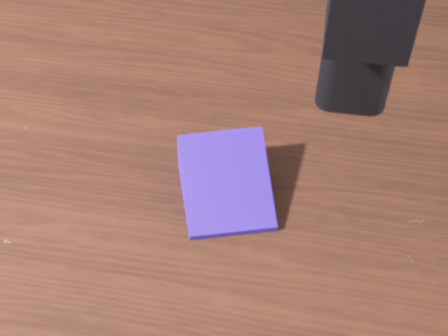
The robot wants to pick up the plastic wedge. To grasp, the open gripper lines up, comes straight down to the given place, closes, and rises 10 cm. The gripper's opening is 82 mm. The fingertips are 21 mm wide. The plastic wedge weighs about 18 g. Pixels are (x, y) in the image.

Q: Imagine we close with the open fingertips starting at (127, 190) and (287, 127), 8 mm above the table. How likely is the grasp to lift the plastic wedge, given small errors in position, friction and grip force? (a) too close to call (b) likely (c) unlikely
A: a
